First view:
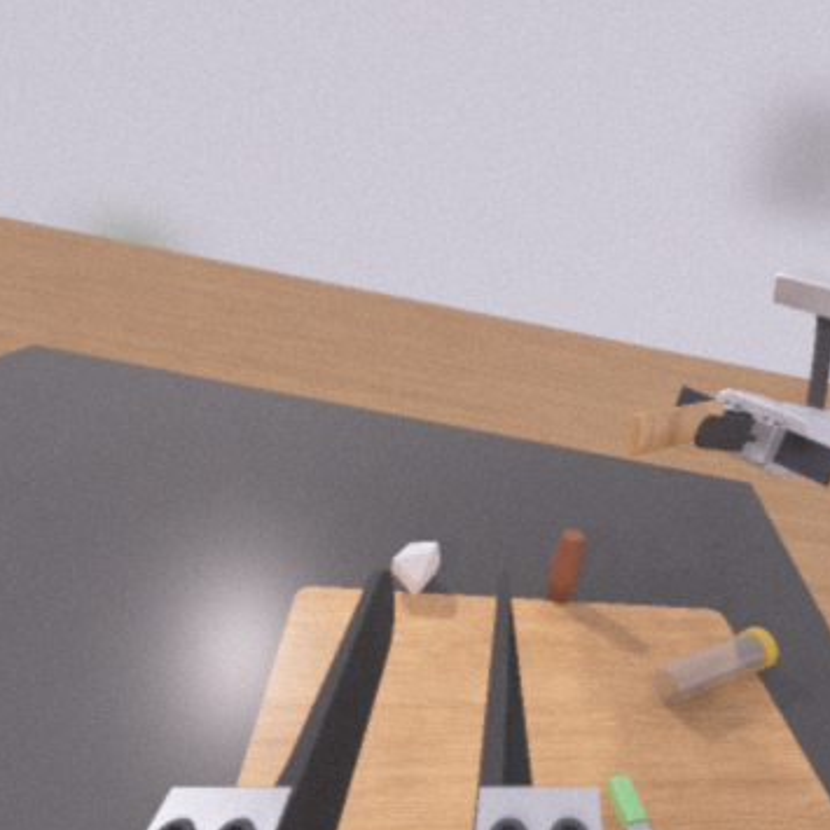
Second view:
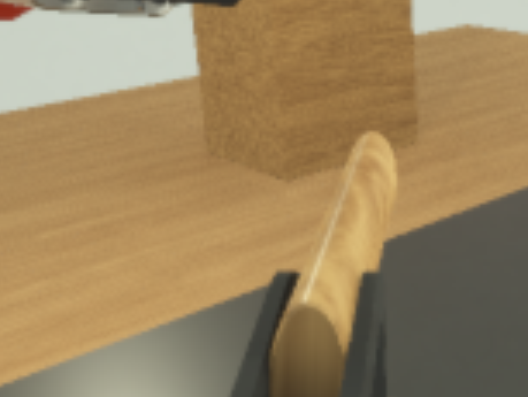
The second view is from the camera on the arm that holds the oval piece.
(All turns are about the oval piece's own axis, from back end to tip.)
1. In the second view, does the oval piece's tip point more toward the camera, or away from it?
Away

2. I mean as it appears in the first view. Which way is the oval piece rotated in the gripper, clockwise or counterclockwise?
Counterclockwise
